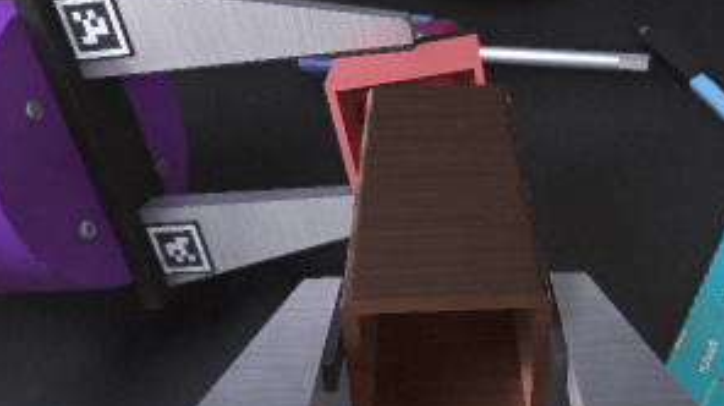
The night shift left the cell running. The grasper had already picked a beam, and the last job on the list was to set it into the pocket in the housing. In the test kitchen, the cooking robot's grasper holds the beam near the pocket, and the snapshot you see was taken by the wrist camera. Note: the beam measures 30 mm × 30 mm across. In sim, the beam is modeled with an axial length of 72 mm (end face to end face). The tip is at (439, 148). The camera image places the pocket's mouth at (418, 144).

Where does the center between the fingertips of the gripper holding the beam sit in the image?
(446, 286)
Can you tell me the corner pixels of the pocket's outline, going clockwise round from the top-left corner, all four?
(334, 91), (473, 68), (495, 193), (366, 215)
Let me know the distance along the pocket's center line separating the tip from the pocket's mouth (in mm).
9
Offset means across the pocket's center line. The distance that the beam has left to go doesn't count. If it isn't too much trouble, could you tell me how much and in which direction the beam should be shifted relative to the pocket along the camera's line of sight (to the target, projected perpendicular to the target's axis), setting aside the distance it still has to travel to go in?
3 mm away from the camera
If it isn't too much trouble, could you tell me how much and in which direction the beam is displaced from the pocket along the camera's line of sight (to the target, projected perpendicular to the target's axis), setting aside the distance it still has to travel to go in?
3 mm toward the camera
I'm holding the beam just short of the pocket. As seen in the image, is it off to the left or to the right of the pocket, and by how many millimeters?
To the right, 5 mm
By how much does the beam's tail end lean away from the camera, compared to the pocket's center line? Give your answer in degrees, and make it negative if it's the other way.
6
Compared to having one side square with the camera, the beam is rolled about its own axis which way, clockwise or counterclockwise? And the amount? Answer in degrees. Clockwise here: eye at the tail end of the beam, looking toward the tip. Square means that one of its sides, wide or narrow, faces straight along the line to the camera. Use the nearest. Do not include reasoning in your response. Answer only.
1 degree clockwise
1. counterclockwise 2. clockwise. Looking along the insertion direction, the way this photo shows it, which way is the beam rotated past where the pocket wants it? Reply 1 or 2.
2
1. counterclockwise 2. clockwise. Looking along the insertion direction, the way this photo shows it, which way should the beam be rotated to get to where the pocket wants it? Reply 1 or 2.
1
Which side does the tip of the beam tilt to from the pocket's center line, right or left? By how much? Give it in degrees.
1 degree left
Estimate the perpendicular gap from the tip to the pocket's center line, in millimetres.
6
